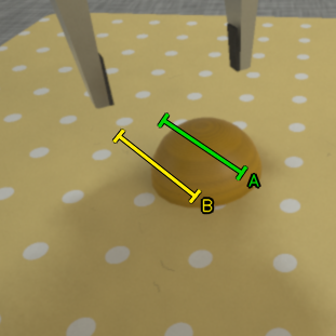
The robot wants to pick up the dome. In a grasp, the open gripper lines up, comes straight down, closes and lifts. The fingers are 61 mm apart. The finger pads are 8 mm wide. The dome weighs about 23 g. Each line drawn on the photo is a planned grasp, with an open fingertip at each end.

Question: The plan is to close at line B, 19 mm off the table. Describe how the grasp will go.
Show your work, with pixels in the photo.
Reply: Open fingertips: (118, 135) and (195, 196)
Way in: clear.
Between the pads: nothing. They close 5 mm to the side of it.
Answer: The fingers miss it, and close on air.
